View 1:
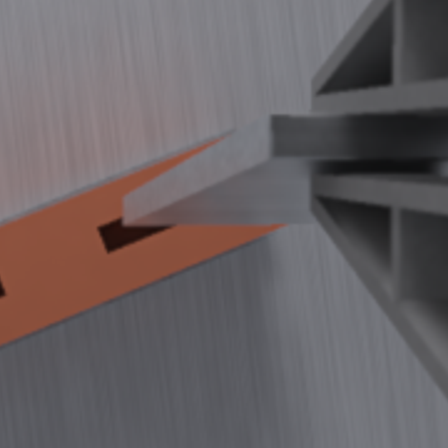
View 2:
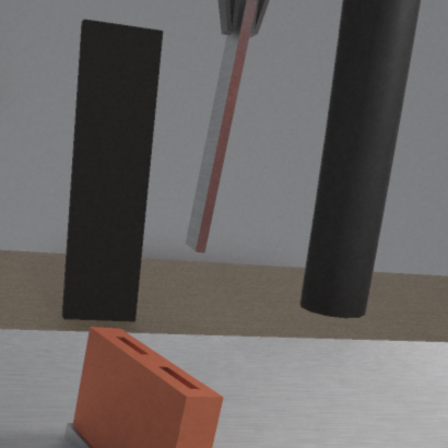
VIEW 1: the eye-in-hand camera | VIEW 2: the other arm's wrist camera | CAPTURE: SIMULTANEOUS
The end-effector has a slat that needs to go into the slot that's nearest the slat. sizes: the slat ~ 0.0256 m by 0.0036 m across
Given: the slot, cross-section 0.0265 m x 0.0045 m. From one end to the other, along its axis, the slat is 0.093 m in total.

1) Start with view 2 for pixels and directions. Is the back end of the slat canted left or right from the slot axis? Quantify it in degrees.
0°

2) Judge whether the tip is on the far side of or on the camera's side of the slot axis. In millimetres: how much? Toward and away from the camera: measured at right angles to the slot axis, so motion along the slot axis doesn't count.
1.7 mm to the far side

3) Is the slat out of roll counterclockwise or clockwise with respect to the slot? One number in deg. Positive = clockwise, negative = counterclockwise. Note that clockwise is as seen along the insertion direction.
22

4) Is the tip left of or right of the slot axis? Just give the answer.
left

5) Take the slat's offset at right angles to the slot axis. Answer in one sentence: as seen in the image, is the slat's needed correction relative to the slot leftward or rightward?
Its needed correction is rightward.

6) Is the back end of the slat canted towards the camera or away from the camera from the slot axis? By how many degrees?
0°
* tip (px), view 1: (223, 210)
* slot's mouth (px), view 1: (180, 208)
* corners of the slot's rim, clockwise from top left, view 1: (96, 227), (252, 164), (262, 190), (107, 254)
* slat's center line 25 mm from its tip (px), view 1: (261, 197)
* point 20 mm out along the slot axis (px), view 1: (201, 199)
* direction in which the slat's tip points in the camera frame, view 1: [-0.26, 0.12, 0.96]
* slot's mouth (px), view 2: (178, 377)
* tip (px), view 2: (194, 248)
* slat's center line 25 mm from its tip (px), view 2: (207, 183)
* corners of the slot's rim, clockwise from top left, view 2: (158, 366), (167, 366), (200, 389), (190, 389)
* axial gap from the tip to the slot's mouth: 51.9 mm
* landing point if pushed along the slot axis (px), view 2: (169, 374)
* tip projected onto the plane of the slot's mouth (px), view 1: (165, 231)
